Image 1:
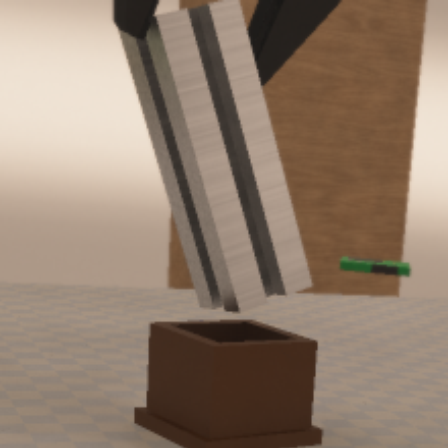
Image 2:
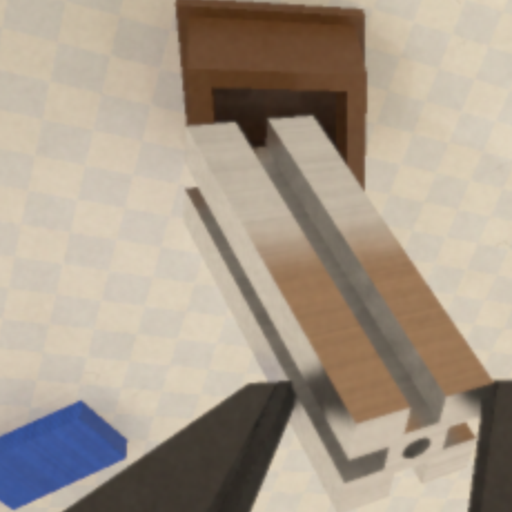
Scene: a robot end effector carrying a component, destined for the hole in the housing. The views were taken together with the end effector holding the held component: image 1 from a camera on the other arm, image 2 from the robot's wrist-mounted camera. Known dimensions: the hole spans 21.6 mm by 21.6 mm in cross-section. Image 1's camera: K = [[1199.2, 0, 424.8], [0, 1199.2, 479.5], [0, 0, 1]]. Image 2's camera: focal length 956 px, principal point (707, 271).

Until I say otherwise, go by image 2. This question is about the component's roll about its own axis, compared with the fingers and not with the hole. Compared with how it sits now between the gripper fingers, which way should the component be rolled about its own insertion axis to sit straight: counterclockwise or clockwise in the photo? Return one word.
counterclockwise
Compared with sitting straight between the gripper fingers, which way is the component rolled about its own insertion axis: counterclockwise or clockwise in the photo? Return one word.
clockwise
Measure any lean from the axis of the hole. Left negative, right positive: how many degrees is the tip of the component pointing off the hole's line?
-17°
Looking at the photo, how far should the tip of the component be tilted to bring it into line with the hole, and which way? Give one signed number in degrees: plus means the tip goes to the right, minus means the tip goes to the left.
17°
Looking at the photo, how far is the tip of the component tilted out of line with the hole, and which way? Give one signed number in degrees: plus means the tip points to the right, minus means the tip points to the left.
-17°
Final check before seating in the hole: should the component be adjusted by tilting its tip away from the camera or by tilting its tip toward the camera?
It should be adjusted by tilting its tip 9° away from the camera.
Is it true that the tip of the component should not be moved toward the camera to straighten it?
Yes
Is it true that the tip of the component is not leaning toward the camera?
No
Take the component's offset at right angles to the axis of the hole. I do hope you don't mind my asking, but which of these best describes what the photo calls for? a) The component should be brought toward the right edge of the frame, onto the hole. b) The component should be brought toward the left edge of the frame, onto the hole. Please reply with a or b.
a
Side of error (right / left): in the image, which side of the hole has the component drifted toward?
Left
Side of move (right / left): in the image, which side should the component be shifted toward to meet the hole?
Right
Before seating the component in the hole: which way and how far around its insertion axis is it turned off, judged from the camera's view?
clockwise 4°
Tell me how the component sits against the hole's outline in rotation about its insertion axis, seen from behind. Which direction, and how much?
Clockwise, 4 degrees
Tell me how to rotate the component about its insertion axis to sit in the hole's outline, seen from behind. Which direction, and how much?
Counterclockwise, 4 degrees
